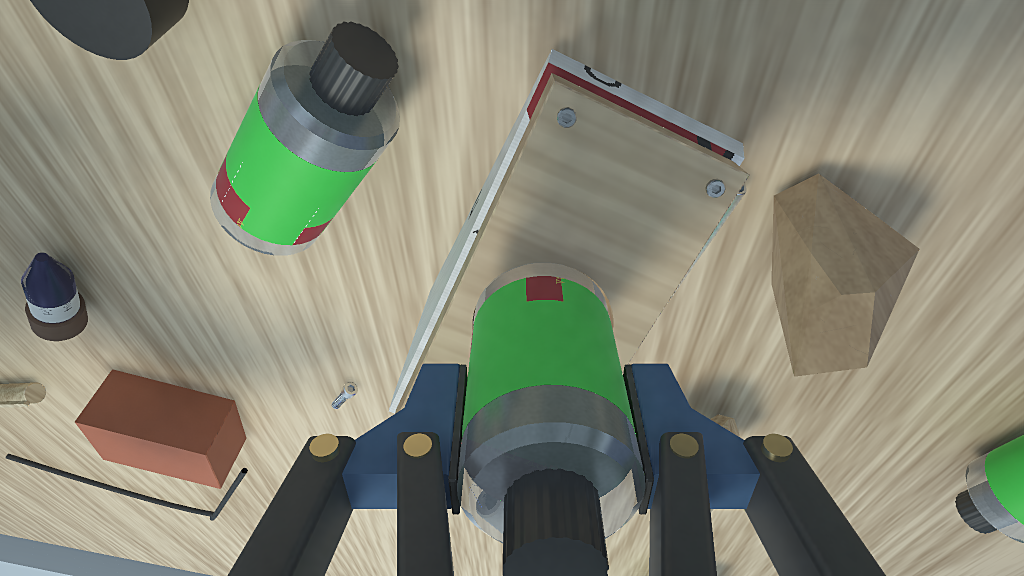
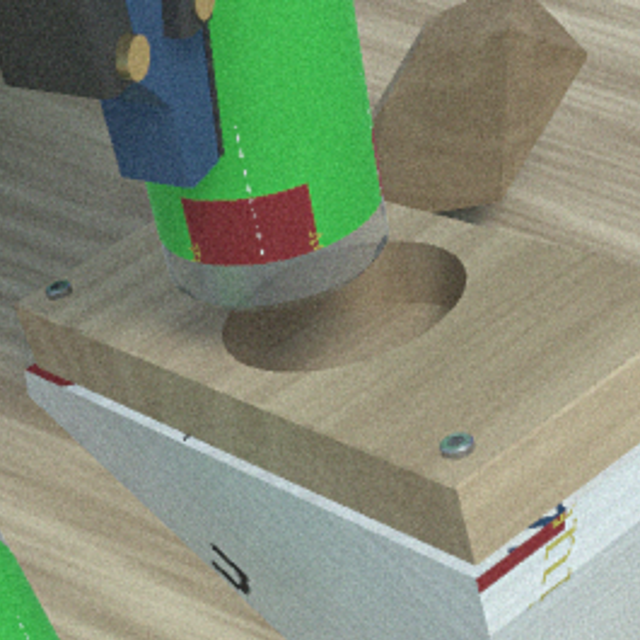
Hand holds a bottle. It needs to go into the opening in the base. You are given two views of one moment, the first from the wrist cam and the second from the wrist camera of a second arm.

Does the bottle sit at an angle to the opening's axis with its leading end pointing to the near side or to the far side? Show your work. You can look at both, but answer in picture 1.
Leading end at [540, 315]
50 mm back along its center line: [551, 492]
If it were straight, that would be at [551, 470]
The difference has a component of 22.6 px to the far side
At about 4.79 px/mm, that's 22.6 / 4.79 = 4.7 mm
Its rear end leans asin(4.7 / 50) = 5° that way, so its leading end points to the near side
So: Near side

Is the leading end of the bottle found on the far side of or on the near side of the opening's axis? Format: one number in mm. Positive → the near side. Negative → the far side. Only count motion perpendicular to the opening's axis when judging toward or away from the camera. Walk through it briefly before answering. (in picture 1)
Picture 1: leading end at [540, 315], opening at [542, 327]
Picture 2: leading end at [280, 260], opening at [342, 303]
Let g be the gap along the axis, d the offset away from picture 1's camera, and s the offset to the right in picture 1
s ≈ -0.3 mm
In picture 1 it looks -2.7 mm out along the axis: 0.5 g + 0.86 d = -2.7
In picture 2 it looks 7.7 mm out along the axis: 0.9 g - 0.2 d + 0.39 s = 7.7
Solving: g = 7.1 mm, d = -7.3 mm
So: +7.3
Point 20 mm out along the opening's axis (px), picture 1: [546, 374]
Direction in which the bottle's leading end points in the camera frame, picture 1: [0.00, -0.53, 0.85]
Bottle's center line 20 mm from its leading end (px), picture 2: [251, 119]
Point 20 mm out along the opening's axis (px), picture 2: [304, 165]
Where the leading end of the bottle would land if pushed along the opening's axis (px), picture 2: [294, 307]
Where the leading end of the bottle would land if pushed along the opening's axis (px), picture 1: [539, 300]

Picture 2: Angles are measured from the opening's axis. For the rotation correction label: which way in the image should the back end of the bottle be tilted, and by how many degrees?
Left, 5°
